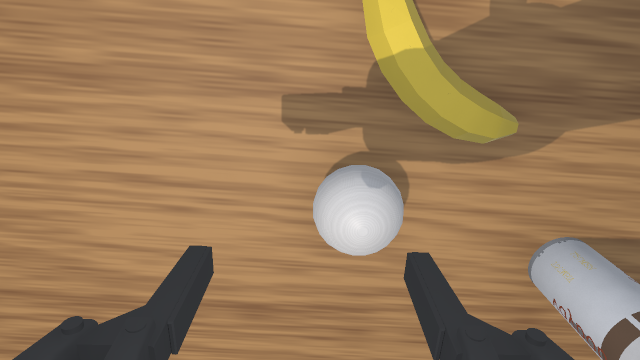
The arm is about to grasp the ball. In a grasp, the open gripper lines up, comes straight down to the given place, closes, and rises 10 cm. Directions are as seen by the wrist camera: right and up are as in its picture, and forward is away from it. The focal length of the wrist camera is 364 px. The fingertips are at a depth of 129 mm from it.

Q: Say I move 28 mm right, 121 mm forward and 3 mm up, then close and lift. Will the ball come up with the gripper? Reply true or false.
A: true

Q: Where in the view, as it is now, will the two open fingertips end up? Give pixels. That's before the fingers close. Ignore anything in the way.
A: [306, 216] and [405, 219]

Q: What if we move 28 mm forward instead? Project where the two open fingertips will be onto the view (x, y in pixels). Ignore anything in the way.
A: [232, 245] and [390, 249]

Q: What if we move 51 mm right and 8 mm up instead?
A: [359, 237] and [549, 243]

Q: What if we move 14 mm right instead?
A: [252, 259] and [444, 265]

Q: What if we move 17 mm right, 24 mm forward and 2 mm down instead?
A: [271, 252] and [432, 257]
